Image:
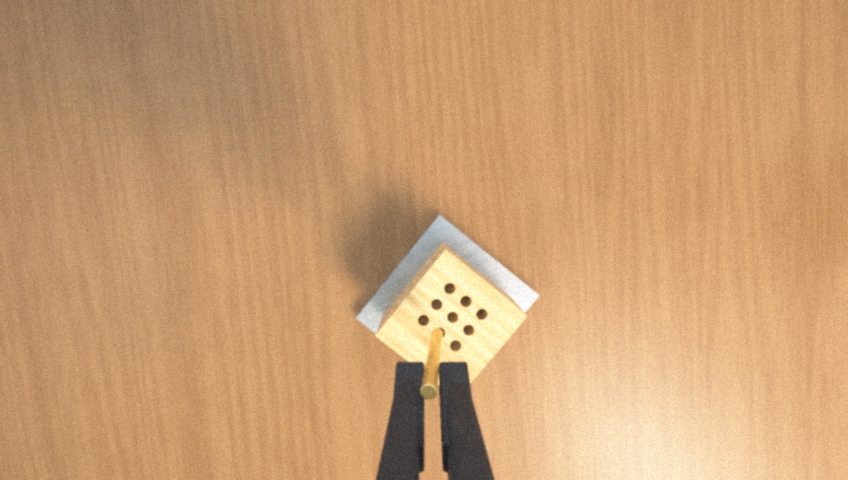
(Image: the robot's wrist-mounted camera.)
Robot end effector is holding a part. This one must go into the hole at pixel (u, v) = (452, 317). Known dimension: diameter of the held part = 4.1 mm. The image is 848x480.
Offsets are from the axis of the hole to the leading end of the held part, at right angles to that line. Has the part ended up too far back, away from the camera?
Yes
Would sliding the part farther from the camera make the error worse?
Yes
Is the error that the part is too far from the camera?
Yes
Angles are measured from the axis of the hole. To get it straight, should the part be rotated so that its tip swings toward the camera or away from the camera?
Toward the camera
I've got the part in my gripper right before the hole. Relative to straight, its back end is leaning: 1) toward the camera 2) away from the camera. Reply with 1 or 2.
1
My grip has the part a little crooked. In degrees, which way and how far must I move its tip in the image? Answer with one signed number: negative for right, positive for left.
3°
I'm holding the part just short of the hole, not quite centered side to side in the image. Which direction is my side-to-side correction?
Rightward.
